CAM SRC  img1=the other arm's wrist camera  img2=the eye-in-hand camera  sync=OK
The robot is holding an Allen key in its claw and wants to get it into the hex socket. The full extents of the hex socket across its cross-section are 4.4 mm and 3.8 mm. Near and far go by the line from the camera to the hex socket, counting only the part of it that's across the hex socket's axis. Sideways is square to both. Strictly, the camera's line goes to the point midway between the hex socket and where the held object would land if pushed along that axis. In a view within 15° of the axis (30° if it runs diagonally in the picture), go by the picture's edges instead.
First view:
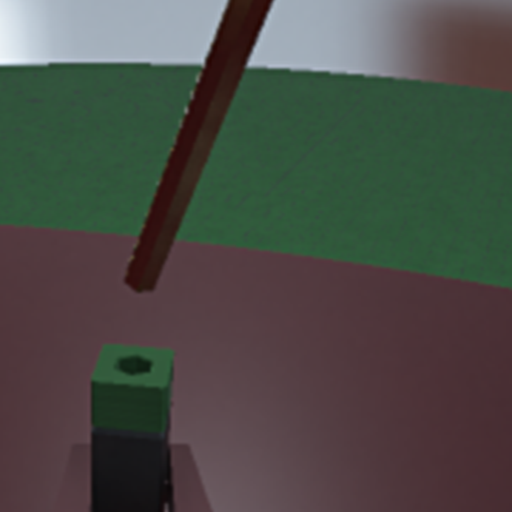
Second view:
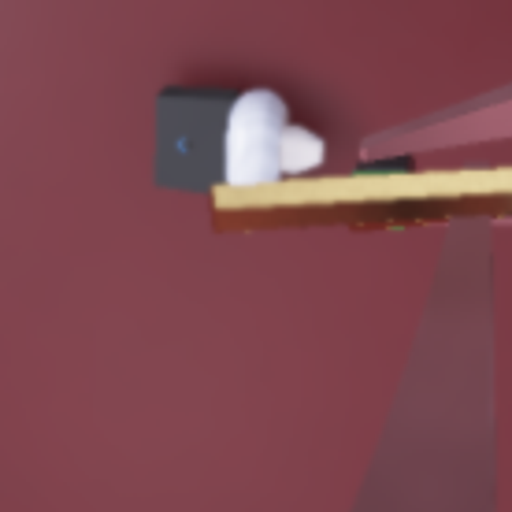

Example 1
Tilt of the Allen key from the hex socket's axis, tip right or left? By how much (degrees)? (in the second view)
11° left
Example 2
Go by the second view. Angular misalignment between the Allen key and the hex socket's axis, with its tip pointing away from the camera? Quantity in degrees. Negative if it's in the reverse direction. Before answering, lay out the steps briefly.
Tip at [356, 220]
50 mm back along its center line: [461, 205]
If it were straight, that would be at [304, 348]
The difference has a component of 174.9 px toward the camera
At about 9.01 px/mm, that's 174.9 / 9.01 = 19.4 mm
Its rear end leans asin(19.4 / 50) = 23° that way, so its tip points away from the camera
Final answer: 23
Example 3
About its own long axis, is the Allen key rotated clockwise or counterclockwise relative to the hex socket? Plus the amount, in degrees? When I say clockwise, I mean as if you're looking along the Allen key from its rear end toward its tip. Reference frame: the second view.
Unclear from this view: somewhere between 16° clockwise and 13° counterclockwise. I'd look again from closer, or from another side.
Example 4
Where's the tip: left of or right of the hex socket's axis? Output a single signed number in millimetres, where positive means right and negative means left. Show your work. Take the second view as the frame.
Tip at [356, 220], hex socket at [376, 205]
Gap along the axis ≈ 9.0 mm
Pushed straight in, it lands at [363, 204]
Its miss has a component of 12.3 px left
Scale that way ≈ 6.57 px/mm
Offset = 12.3 / 6.57 = 1.9 mm
Final answer: -1.9
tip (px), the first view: [139, 281]
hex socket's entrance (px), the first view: [133, 364]
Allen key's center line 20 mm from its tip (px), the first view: [195, 136]
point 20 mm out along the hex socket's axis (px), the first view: [138, 188]
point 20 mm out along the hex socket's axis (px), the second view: [362, 242]
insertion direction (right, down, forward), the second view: [-0.01, -0.29, 0.96]
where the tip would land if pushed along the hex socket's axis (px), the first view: [137, 356]
